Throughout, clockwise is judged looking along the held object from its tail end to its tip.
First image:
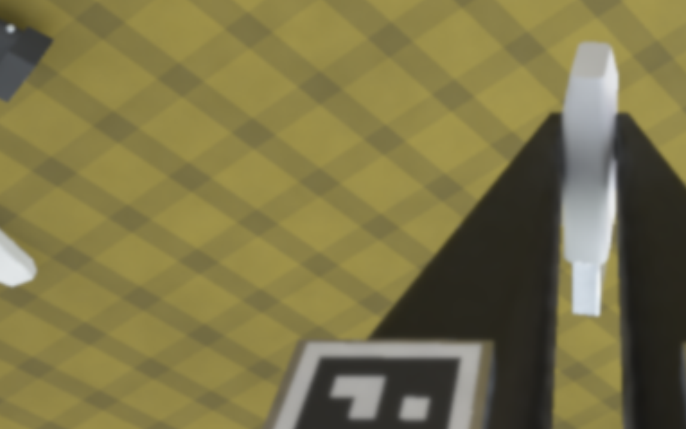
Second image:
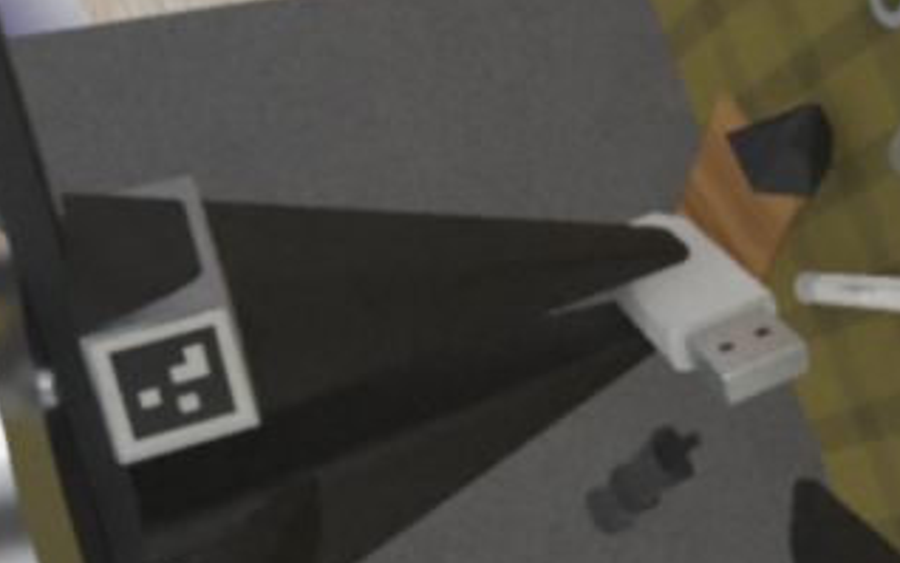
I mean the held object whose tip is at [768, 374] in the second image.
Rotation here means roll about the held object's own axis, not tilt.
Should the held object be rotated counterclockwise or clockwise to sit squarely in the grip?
counterclockwise
